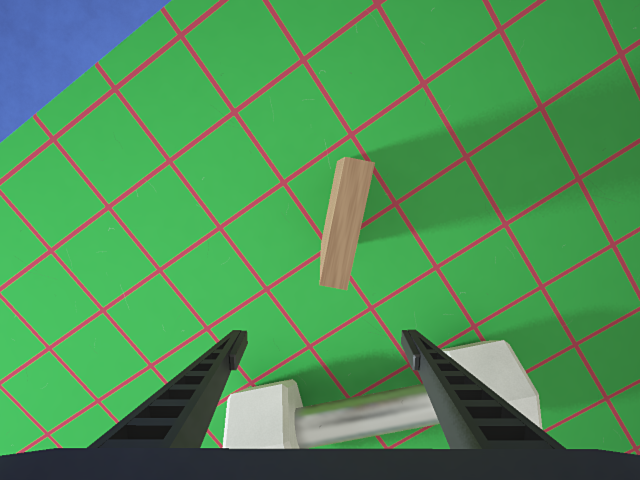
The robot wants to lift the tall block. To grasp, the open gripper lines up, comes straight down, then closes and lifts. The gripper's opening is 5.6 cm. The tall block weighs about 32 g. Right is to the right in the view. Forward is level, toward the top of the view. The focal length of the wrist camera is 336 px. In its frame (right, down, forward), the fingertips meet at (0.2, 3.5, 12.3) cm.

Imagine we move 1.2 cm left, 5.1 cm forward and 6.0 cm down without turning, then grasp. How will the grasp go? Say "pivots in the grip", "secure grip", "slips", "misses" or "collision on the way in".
collision on the way in
